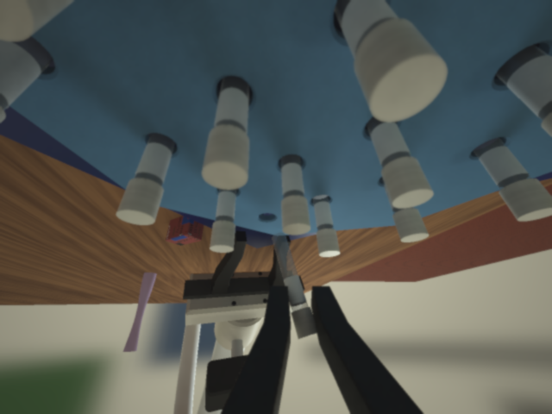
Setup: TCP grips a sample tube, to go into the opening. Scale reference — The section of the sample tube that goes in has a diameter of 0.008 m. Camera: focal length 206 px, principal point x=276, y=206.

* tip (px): x=278, y=235
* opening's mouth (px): x=267, y=217
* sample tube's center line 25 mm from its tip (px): x=290, y=277
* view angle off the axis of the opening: 63.1°
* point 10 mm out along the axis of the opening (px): x=267, y=233
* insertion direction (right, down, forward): [-0.03, -0.87, 0.50]
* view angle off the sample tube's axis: 64.5°
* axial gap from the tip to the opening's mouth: 11.5 mm
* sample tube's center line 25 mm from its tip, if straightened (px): x=280, y=280
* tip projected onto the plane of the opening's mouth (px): x=277, y=218
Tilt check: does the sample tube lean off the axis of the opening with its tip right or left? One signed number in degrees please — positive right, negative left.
-13.1
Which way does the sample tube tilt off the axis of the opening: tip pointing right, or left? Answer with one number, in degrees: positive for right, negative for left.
-13.1
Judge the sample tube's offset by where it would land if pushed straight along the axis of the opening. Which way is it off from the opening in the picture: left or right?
Right
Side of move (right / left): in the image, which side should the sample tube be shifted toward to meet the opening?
Left
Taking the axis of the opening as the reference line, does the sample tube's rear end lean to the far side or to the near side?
near side
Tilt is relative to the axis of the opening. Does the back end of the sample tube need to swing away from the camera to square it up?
Yes
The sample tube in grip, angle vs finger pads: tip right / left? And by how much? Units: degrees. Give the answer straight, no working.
14.8° left
